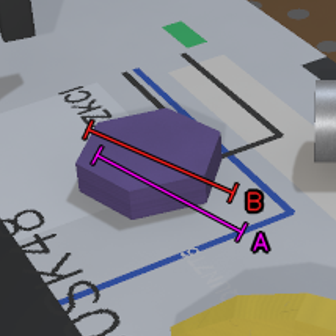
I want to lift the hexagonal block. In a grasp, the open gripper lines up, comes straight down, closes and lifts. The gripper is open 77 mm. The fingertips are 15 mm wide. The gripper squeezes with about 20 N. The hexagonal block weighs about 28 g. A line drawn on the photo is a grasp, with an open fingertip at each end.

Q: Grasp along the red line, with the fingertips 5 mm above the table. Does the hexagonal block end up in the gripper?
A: Yes
